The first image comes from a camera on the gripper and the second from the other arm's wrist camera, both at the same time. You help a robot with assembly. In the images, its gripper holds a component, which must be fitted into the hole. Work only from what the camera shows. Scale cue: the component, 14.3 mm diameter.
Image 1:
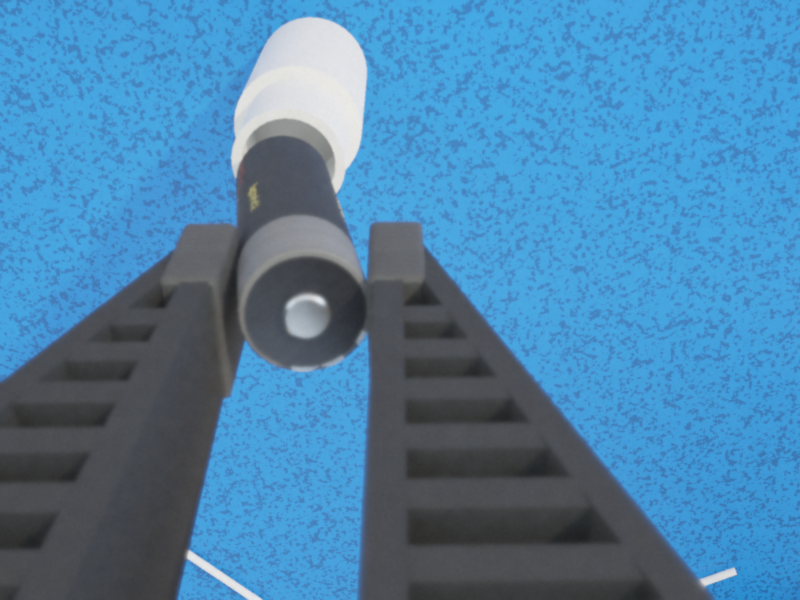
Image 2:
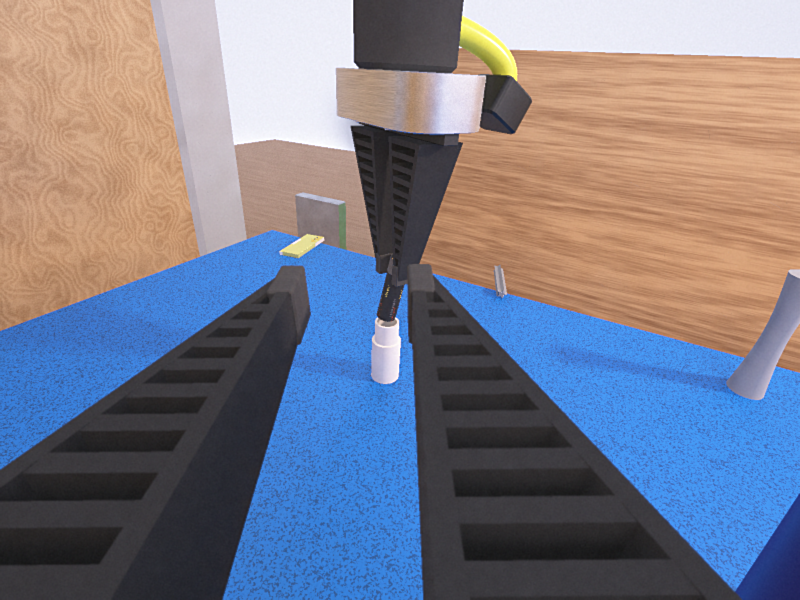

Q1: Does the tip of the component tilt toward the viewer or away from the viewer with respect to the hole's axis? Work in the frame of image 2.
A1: Away
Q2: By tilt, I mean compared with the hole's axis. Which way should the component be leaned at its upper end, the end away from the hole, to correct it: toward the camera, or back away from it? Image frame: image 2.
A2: Back away from it
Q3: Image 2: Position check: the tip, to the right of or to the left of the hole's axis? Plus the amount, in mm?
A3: 1 mm left
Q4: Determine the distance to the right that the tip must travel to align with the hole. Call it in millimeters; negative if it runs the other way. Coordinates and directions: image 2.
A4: +1
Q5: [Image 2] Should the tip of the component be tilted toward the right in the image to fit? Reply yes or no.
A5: yes
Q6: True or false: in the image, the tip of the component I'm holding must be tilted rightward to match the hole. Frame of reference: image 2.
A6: True
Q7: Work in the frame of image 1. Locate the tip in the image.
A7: (282, 180)
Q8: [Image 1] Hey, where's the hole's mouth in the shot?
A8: (288, 163)
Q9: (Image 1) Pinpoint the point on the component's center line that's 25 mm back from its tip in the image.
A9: (292, 234)
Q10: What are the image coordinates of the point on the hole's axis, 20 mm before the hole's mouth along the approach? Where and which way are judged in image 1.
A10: (274, 217)
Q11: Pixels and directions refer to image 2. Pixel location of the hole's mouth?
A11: (387, 321)
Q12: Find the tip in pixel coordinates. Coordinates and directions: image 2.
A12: (385, 316)
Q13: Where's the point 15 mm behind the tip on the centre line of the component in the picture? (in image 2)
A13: (390, 299)
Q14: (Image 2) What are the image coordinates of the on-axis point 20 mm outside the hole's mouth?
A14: (388, 298)
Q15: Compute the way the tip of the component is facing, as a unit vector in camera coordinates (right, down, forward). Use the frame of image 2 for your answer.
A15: [-0.23, 0.81, 0.54]
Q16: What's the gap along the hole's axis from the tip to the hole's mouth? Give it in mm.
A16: 5 mm
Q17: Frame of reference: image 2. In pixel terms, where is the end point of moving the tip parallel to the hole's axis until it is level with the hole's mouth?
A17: (385, 321)
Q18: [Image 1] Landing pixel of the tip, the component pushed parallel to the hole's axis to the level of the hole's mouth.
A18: (285, 169)
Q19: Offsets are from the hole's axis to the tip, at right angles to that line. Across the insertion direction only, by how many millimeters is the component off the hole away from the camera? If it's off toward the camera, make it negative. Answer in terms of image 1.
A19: +1 mm
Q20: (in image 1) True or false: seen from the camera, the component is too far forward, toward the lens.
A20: False
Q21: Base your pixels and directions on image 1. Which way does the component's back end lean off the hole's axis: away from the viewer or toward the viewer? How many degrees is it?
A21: 9 deg toward
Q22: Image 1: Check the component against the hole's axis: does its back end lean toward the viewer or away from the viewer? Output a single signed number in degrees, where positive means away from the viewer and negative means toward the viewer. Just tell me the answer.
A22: -9
